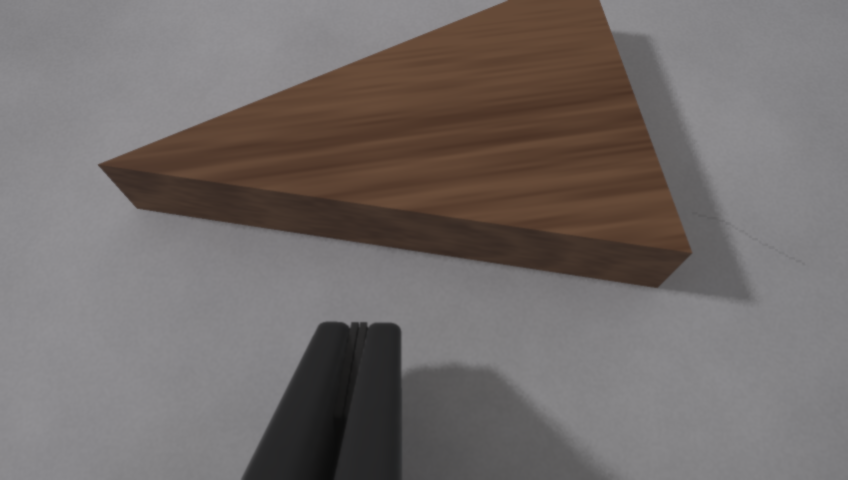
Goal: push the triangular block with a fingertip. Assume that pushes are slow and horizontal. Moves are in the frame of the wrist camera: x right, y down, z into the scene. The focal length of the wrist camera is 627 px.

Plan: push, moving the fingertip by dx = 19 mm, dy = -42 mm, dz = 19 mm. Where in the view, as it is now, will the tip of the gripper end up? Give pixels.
(459, 147)

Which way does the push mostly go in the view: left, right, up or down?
up

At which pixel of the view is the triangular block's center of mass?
(459, 142)

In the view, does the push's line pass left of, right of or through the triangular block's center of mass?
Through it

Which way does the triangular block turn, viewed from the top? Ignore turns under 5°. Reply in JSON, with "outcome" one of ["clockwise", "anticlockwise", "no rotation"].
{"outcome": "no rotation"}
